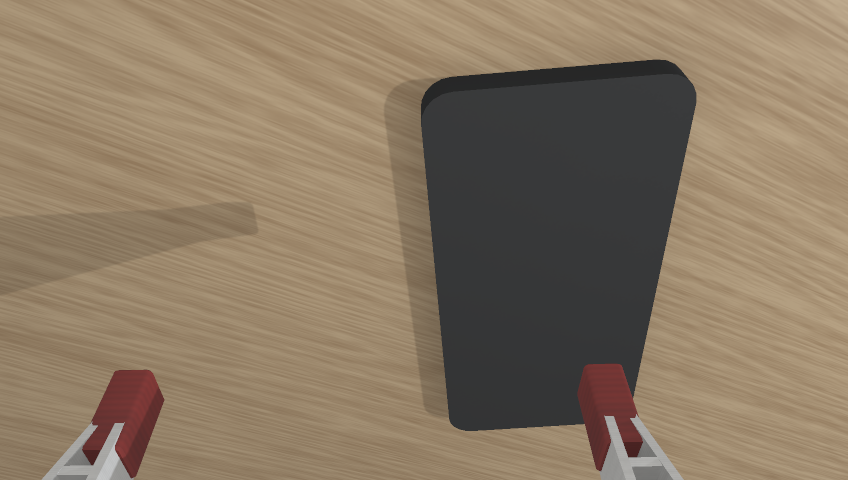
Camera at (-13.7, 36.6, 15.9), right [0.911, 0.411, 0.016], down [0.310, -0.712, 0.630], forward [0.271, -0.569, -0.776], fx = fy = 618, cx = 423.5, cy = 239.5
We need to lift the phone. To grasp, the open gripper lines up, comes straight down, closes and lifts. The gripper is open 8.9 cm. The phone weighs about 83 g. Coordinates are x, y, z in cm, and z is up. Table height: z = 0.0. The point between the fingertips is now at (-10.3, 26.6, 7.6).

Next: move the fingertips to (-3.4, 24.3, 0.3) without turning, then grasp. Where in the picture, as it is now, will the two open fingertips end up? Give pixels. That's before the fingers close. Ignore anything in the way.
(412, 301) and (663, 298)

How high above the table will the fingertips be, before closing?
0.3 cm

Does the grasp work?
Yes

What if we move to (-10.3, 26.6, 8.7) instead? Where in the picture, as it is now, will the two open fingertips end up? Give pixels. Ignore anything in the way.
(142, 429) and (591, 422)
